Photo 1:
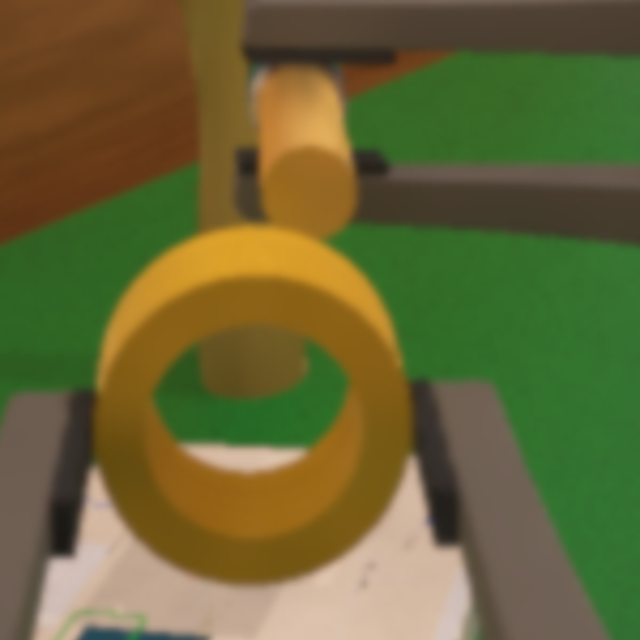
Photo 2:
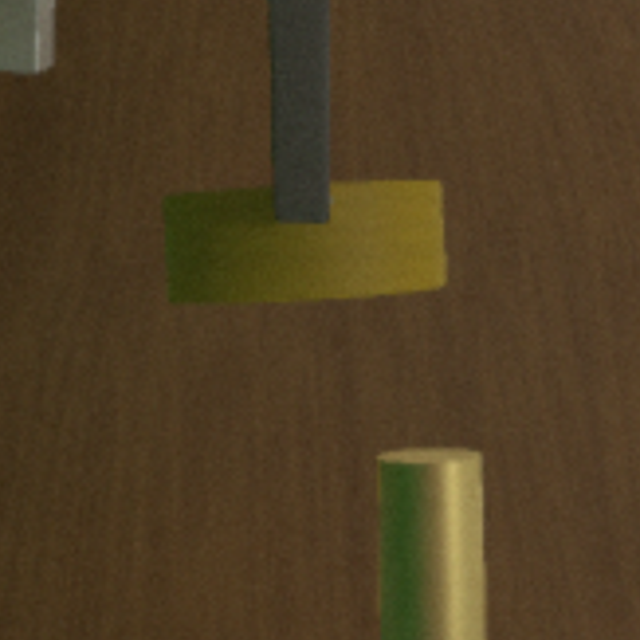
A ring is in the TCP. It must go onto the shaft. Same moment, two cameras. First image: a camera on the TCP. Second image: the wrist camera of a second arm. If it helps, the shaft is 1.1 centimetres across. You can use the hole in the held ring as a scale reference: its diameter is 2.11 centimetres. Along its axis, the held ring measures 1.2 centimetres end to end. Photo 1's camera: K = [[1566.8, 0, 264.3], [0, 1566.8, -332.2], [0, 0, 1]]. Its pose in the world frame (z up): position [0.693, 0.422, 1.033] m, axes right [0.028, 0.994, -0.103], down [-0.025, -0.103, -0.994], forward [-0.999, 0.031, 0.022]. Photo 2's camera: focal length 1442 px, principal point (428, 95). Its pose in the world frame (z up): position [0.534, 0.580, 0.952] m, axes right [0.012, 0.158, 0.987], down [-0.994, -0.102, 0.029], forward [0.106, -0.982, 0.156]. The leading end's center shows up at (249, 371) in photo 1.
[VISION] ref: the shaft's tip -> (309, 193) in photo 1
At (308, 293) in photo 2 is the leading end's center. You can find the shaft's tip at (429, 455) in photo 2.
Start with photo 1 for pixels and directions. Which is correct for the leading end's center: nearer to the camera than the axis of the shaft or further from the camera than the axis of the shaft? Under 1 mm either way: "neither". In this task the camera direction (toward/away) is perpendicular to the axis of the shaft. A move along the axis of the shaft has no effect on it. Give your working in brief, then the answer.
Photo 1: leading end at (249, 371), shaft at (309, 193)
Photo 2: leading end at (308, 293), shaft at (429, 455)
Let g be the gap along the axis, d the offset away from photo 1's camera, and s the offset to the right in photo 1
s ≈ -7.8 mm
In photo 1 it looks 16.7 mm out along the axis: 0.33 g + 0.94 d + 0.06 s = 16.7
In photo 2 it looks 17.8 mm out along the axis: 0.99 g - 0.02 d - 0.13 s = 17.8
Solving: g = 17.2 mm, d = 12.2 mm
So: Further

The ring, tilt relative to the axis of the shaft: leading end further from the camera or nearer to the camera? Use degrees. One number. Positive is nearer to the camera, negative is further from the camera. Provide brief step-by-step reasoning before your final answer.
If it were straight, the ring would be seen about 25° from end-on
It's seen about 27° from end-on
Its rear end leans 27 - 25 = 2° further from the camera, so its leading end points nearer to the camera
So: 2
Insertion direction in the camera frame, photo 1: [-0.02, -0.01, 1.00]
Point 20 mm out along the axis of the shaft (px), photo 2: (425, 265)
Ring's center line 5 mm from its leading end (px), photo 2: (306, 248)
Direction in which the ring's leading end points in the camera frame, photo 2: [0.06, 0.99, -0.09]
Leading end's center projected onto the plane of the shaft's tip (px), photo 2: (310, 450)
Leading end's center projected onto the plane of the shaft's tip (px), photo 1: (248, 303)
